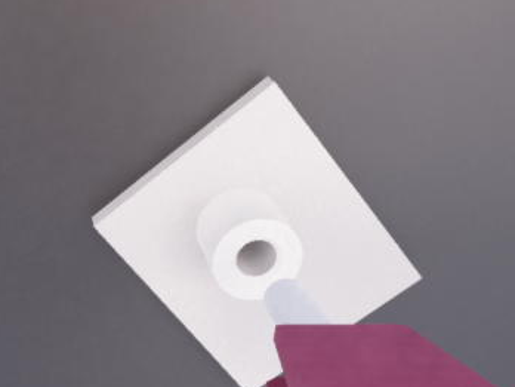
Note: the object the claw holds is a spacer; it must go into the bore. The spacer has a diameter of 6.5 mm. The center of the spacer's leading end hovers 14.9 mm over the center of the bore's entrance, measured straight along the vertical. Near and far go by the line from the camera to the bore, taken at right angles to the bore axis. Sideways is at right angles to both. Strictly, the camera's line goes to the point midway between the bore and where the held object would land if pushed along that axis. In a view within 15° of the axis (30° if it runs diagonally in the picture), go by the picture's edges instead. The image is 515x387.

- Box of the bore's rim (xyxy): [236, 241, 278, 278]
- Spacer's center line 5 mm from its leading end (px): (294, 311)
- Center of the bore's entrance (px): (257, 260)
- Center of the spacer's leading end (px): (284, 297)
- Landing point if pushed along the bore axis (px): (259, 256)
